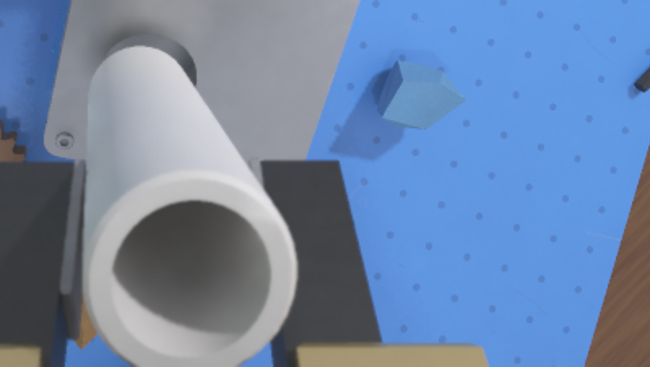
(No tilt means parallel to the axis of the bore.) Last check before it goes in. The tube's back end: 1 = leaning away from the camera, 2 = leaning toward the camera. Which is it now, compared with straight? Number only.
2
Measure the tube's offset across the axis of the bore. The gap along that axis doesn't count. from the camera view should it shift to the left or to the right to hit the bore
to the right
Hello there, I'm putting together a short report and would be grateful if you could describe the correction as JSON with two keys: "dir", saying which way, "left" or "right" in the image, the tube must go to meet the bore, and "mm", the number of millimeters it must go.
{"dir": "right", "mm": 2.3}
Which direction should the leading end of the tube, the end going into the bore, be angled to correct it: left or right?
right
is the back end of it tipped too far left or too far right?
right
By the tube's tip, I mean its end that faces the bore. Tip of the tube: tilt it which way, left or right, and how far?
3° to the right
